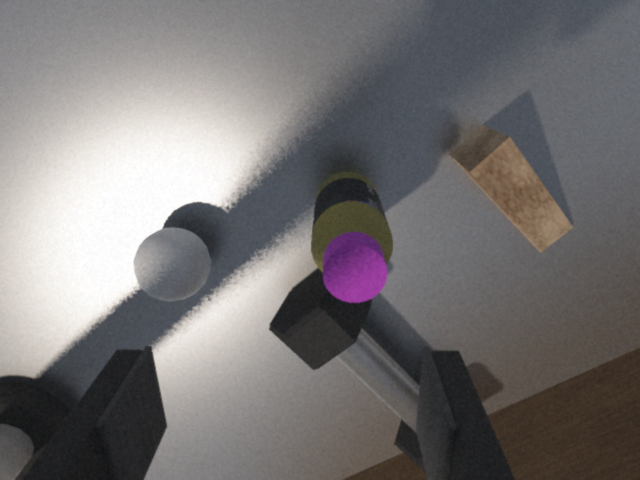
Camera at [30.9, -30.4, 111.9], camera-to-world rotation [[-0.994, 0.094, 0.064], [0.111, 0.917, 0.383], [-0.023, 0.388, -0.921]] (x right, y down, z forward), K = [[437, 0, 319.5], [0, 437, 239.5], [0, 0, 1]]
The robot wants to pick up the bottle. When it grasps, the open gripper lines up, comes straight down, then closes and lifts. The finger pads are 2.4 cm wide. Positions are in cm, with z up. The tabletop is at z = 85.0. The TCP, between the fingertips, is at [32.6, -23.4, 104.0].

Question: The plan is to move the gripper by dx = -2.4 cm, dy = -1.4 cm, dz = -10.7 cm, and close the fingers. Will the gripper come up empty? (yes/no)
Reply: yes
